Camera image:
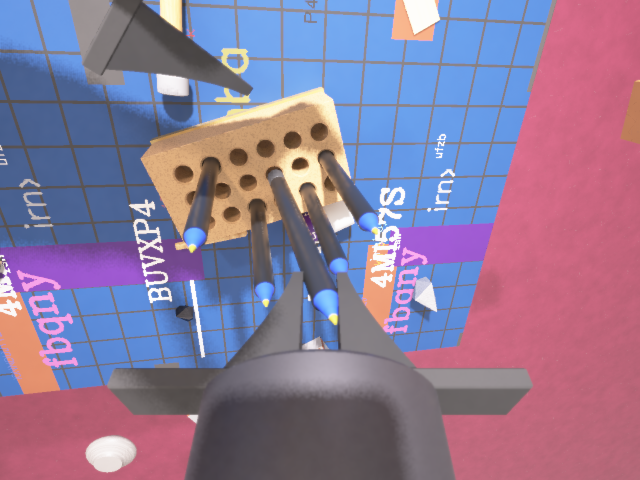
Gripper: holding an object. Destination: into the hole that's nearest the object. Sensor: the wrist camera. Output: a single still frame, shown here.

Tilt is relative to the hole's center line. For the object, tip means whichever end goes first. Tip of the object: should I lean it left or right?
Right.

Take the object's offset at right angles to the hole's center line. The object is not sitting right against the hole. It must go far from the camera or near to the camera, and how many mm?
Far from the camera, by 6.0 mm.

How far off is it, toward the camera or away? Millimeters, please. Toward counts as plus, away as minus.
+6.0 mm

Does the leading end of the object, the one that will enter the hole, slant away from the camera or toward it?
toward

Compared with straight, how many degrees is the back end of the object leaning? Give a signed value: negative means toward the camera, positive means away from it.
+2°
